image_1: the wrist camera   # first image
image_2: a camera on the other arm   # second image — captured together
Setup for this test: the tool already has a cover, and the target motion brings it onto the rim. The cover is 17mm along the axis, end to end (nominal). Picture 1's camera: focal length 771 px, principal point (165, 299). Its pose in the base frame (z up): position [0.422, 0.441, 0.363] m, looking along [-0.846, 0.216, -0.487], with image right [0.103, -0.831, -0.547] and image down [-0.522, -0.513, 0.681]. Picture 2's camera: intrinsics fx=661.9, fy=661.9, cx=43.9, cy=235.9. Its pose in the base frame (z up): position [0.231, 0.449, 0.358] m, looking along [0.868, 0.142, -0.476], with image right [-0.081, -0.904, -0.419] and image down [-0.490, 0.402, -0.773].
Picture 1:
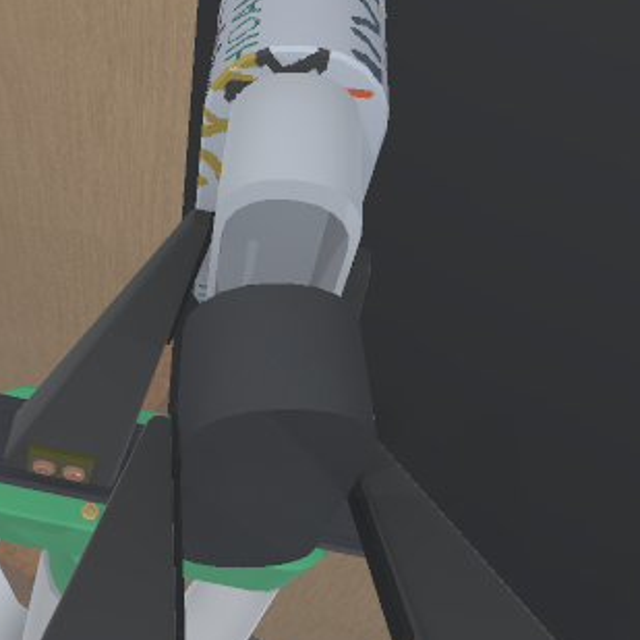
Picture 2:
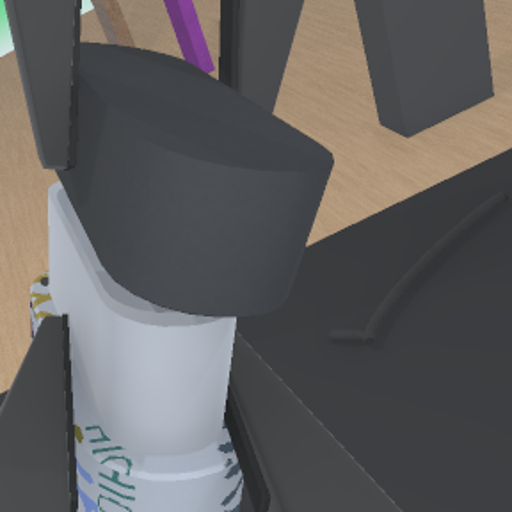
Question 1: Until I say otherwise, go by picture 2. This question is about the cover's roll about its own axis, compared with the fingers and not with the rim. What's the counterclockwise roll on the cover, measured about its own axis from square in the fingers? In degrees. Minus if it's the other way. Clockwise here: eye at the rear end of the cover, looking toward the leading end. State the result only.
0
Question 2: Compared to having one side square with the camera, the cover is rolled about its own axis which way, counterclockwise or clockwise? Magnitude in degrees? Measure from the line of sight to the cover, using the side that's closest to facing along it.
counterclockwise, 22°
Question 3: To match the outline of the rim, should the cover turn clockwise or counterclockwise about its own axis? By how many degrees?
0°
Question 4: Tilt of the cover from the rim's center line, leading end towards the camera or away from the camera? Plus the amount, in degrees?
0°
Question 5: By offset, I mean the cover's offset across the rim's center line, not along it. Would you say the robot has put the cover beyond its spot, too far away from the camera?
No
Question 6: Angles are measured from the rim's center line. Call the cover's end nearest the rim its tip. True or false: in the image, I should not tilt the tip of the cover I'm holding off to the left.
True
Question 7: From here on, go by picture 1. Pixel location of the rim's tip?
(267, 318)
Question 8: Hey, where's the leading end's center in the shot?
(252, 398)
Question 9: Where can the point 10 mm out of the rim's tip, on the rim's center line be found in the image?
(262, 375)
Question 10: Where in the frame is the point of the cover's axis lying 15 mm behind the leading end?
(258, 494)
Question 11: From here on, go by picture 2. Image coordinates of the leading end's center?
(142, 202)
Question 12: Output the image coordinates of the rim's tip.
(126, 233)
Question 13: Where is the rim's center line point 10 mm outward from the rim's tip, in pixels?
(129, 175)
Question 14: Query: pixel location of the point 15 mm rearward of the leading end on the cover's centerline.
(164, 101)
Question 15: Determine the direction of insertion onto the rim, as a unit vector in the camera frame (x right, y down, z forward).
[0.01, 0.91, 0.42]
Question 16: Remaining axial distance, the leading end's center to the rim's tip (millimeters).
8.9 mm
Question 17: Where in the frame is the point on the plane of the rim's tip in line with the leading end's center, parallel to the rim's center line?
(139, 256)
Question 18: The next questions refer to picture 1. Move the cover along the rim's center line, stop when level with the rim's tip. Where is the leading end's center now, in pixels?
(256, 350)
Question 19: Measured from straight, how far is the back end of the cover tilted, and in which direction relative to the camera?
3°, away from the camera
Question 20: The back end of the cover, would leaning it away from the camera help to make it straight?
No
